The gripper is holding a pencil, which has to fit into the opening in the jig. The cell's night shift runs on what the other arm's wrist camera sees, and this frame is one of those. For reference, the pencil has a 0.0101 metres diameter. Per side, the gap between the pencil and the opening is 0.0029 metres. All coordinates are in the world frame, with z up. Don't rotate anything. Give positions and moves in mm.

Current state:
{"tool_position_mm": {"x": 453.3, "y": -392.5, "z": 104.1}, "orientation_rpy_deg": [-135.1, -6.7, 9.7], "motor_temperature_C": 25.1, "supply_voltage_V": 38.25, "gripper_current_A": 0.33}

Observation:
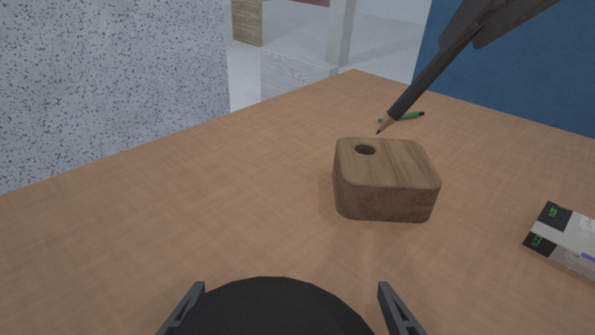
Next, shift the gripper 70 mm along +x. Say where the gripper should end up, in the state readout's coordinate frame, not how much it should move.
{"x": 523.3, "y": -392.5, "z": 104.1}
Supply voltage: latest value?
38.25 V
